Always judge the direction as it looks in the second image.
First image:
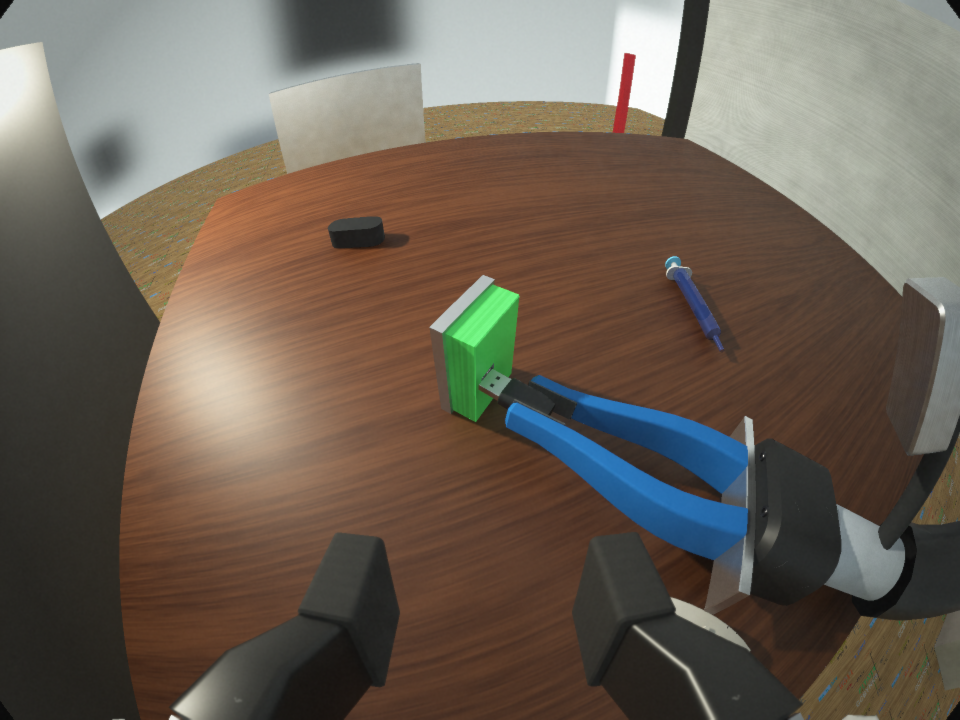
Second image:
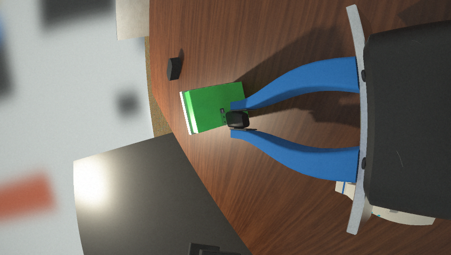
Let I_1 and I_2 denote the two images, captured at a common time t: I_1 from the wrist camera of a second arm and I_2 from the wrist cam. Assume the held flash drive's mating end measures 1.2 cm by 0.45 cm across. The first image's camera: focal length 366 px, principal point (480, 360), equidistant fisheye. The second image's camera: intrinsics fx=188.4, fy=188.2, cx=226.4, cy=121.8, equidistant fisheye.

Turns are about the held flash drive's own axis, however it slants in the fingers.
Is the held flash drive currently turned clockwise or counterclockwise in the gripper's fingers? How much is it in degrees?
Counterclockwise, 14°
